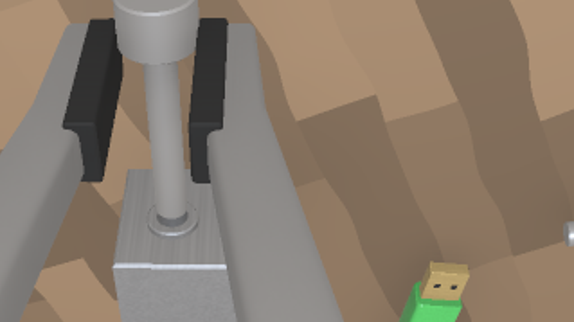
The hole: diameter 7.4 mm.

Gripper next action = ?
It's lined up and straight, so push it straight in.

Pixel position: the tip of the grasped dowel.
(171,207)

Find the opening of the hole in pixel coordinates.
(172,215)

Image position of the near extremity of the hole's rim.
(173,227)

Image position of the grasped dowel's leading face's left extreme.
(156,209)

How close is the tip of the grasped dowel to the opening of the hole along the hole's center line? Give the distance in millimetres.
2.8 mm

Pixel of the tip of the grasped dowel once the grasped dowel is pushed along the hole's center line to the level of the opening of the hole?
(172,216)

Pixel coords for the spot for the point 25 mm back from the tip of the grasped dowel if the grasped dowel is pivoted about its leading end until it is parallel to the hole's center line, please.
(165,123)
